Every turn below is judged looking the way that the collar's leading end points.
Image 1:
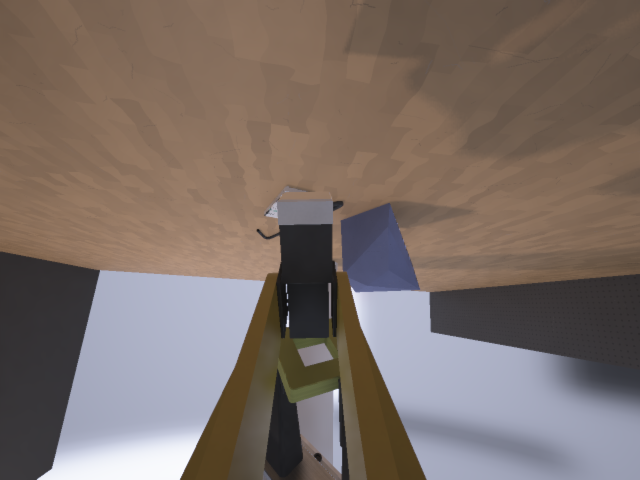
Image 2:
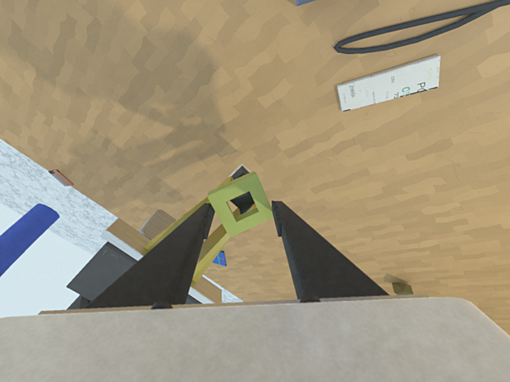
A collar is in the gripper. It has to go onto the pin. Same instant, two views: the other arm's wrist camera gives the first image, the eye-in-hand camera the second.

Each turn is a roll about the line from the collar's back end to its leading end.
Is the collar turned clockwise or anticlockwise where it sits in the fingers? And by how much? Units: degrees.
anticlockwise, 21°
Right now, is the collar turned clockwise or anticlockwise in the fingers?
anticlockwise
